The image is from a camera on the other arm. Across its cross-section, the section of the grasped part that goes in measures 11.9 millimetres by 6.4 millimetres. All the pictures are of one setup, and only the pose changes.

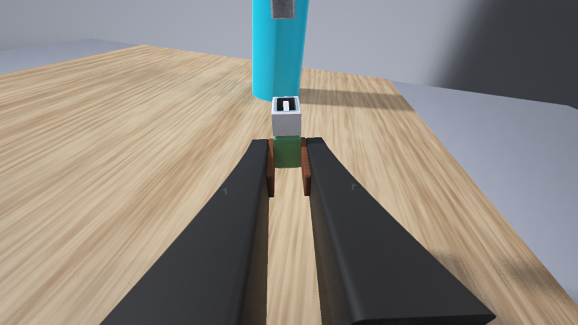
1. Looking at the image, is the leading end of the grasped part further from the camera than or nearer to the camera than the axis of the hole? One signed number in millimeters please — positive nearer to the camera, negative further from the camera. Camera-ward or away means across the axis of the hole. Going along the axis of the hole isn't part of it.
0.0
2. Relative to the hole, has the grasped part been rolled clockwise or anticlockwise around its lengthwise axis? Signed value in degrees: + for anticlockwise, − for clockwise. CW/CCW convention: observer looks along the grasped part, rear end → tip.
0.0
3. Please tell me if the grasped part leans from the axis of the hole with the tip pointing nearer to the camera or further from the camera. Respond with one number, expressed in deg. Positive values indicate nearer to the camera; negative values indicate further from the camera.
0.0
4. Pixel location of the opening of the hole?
(286, 103)
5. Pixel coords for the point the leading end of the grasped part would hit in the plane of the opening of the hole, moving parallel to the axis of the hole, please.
(286, 103)

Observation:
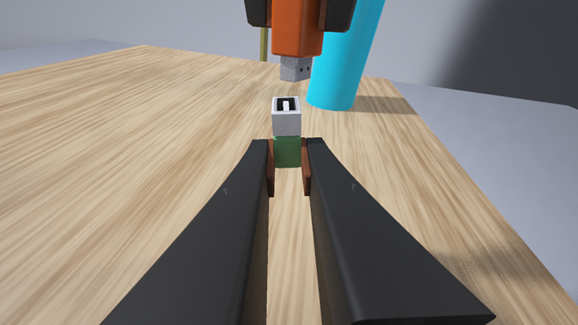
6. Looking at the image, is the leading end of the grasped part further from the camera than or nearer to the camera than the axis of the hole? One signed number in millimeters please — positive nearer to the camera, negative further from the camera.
-3.1
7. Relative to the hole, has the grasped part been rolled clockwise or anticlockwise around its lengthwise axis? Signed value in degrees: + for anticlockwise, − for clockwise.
-30.8
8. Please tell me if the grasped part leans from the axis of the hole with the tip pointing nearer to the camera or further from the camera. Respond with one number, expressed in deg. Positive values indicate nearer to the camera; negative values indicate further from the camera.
6.6
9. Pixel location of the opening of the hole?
(286, 103)
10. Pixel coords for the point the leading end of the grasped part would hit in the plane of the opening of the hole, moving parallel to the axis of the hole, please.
(295, 100)

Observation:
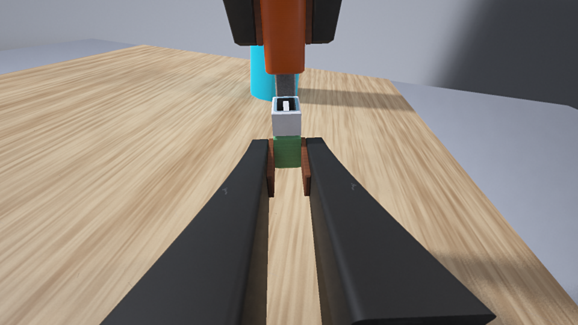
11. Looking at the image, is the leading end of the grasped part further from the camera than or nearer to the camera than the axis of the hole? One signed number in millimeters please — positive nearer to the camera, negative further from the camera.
0.0
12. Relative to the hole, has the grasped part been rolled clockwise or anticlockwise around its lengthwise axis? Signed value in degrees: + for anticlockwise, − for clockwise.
0.0
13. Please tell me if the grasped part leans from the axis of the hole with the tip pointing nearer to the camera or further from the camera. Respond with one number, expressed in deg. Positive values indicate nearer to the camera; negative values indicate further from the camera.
0.0
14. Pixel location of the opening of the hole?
(286, 103)
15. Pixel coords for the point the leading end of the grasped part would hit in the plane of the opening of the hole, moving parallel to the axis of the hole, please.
(286, 103)

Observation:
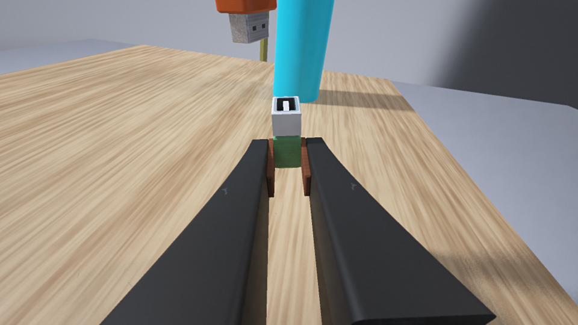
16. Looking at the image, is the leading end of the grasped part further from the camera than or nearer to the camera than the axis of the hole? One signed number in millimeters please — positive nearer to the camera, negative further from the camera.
-3.9
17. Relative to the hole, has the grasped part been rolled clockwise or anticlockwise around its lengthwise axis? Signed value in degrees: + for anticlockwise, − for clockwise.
-27.5
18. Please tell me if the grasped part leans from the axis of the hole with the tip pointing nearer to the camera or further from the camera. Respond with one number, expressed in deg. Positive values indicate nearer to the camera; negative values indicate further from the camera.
-1.5
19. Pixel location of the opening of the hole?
(286, 103)
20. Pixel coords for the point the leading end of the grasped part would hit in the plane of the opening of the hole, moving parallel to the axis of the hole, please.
(257, 101)
